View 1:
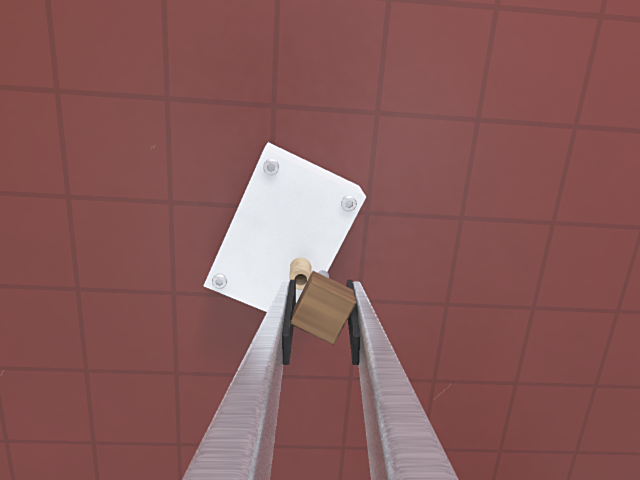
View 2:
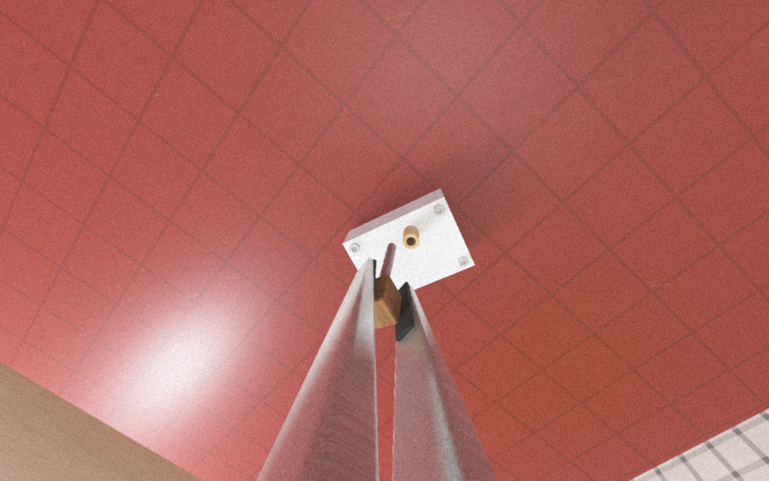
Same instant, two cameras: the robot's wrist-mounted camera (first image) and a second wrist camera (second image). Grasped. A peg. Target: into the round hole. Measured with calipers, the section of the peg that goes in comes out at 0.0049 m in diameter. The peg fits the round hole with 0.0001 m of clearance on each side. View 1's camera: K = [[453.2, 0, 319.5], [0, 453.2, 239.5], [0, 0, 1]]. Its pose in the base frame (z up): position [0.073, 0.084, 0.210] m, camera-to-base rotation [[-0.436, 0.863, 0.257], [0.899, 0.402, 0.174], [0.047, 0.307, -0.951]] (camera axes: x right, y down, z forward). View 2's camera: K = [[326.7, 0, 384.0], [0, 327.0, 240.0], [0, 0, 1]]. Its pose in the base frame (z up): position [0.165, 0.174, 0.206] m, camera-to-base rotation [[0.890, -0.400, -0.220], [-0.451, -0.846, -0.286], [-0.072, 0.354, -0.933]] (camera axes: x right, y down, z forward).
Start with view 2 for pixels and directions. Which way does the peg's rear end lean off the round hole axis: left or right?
left
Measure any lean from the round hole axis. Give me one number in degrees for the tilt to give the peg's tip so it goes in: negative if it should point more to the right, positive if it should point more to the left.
+4°
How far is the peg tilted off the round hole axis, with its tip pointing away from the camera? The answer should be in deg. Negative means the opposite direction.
-11
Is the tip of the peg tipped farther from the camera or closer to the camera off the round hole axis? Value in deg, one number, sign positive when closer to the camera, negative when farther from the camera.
11
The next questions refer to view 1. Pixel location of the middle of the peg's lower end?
(322, 276)
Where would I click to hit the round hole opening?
(300, 279)
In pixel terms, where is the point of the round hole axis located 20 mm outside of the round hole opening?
(301, 301)
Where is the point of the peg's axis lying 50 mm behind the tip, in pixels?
(322, 312)
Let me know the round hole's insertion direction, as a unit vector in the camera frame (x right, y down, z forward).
[-0.05, -0.31, 0.95]
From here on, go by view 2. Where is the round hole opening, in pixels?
(411, 241)
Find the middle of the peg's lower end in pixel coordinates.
(391, 246)
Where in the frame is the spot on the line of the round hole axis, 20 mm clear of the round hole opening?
(411, 256)
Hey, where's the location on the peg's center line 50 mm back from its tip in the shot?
(375, 314)
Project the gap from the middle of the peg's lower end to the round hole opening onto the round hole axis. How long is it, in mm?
10 mm
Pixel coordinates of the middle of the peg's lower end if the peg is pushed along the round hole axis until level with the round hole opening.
(392, 239)
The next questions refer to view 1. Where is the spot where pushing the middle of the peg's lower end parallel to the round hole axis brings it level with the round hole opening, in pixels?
(321, 266)
